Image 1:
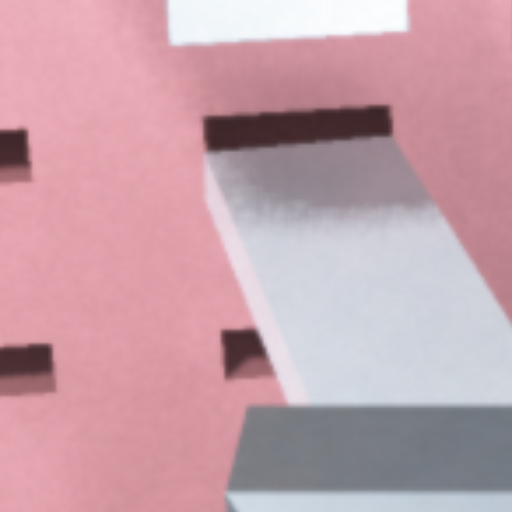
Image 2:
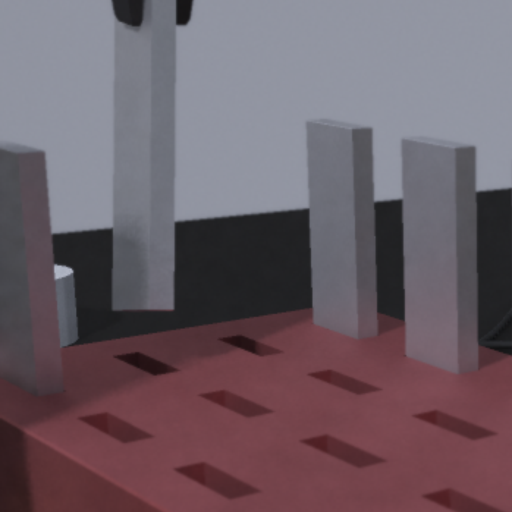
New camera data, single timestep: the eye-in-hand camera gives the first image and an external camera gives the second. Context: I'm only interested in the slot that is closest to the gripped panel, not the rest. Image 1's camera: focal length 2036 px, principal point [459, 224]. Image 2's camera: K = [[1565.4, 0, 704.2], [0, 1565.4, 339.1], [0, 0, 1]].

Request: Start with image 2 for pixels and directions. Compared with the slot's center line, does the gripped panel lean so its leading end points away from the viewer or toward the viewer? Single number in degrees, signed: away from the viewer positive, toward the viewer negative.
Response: -14
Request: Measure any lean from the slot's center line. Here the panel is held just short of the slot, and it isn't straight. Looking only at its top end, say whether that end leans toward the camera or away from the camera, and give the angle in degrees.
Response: Away from the camera, 14°
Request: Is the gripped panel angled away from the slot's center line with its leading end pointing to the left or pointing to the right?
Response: left
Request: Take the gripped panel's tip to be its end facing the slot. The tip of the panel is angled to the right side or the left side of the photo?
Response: It is angled to the left side.
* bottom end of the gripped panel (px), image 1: [299, 166]
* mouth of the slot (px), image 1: [298, 137]
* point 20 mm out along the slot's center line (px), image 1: [302, 196]
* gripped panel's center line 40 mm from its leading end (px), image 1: [409, 380]
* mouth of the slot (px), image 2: [146, 363]
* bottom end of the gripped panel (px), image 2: [142, 310]
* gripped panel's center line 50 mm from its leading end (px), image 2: [144, 56]
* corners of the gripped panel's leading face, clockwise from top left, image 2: [112, 311], [149, 310], [173, 310], [136, 311]
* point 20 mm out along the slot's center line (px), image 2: [139, 264]
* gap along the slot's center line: 11 mm
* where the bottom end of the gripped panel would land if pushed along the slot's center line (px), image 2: [145, 363]
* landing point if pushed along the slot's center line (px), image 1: [297, 136]
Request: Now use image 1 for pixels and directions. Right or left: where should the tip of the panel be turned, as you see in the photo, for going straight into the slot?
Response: right
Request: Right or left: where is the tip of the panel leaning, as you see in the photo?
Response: left
